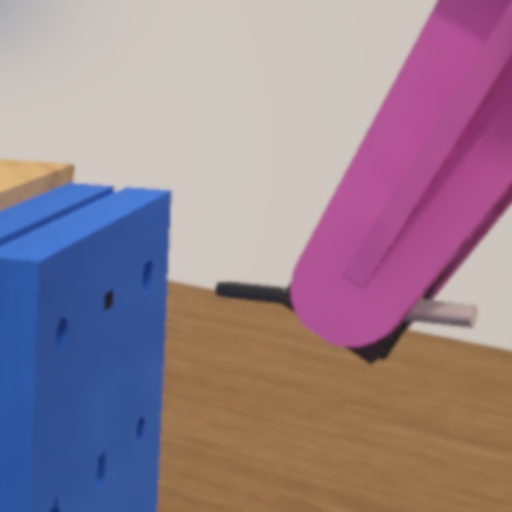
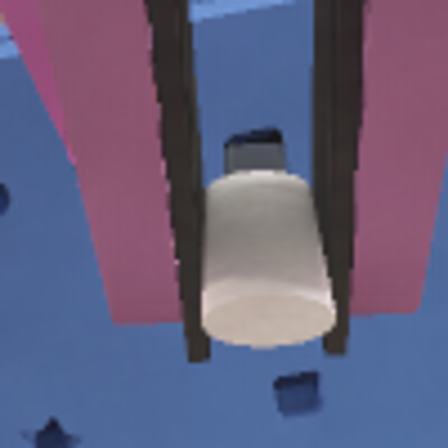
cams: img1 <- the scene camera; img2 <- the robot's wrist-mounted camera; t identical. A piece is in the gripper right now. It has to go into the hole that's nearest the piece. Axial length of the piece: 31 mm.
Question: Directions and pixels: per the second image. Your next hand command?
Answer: Tilt the piece's back end 4° right, pivoting on its tip. Roll it 8° counterclockwise, as seen from its back end. Shift the piece 1 mm right and 3 mm toward the bottom of the picture. Then push it straight in.
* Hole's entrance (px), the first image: (108, 300)
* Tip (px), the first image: (218, 288)
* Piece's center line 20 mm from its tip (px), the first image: (377, 305)
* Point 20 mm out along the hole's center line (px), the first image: (261, 315)
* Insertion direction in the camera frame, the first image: [-0.94, -0.07, 0.34]
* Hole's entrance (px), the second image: (254, 146)
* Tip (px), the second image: (255, 155)
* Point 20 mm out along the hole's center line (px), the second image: (281, 217)
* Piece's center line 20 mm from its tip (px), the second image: (262, 248)
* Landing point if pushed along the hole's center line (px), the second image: (238, 109)
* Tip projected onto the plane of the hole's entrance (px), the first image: (108, 278)
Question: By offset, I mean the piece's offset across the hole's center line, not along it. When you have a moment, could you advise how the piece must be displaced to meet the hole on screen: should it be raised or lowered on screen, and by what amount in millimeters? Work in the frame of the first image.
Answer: Lowered, 3 mm
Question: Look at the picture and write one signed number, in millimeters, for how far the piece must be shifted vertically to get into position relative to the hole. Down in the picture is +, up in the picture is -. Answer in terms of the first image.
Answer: +3 mm
